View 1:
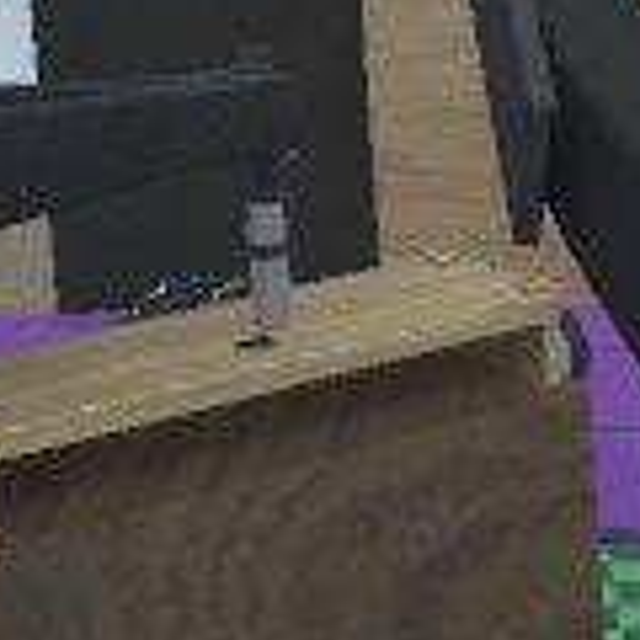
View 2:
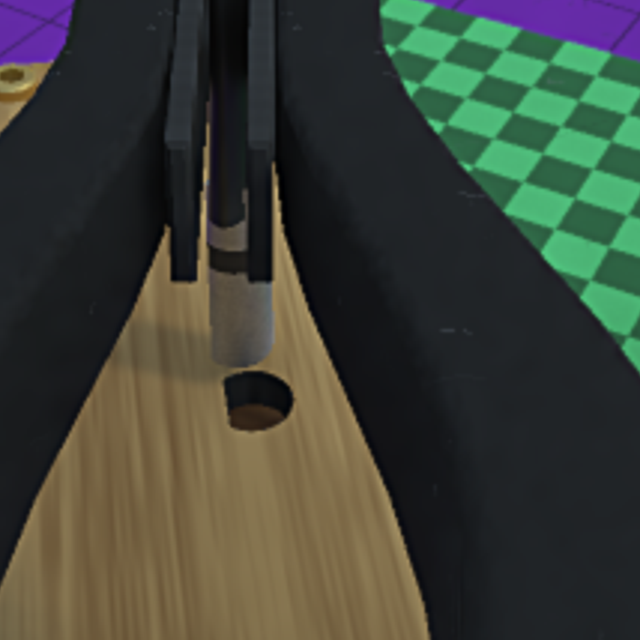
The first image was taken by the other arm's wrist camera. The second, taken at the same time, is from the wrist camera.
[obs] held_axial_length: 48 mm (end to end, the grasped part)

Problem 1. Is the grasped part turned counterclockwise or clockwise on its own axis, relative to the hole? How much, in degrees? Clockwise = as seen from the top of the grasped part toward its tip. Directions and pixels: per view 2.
21.5° clockwise
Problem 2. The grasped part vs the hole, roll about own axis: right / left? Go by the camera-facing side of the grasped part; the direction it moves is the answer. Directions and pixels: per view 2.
left
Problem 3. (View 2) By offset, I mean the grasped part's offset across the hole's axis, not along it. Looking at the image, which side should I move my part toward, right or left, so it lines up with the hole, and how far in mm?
Right, 1.2 mm
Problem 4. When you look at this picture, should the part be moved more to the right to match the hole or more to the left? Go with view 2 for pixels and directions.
right
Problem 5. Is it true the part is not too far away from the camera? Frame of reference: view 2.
No
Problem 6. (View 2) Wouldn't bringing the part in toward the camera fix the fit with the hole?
Yes
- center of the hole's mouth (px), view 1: (253, 343)
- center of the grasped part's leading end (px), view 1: (273, 321)
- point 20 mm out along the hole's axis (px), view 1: (244, 227)
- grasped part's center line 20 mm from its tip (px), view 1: (264, 206)
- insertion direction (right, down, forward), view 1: [0.07, 0.99, 0.08]
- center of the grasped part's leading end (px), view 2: (238, 344)
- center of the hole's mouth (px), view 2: (252, 400)
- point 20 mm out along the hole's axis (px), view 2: (249, 231)
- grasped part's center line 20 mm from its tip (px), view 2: (234, 174)
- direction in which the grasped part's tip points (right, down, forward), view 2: [0.00, 0.84, 0.54]
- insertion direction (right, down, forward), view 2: [0.00, 0.84, 0.54]
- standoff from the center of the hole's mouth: 2.8 mm
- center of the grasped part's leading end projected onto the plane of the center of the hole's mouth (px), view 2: (238, 366)
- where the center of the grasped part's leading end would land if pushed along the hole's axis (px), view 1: (274, 336)
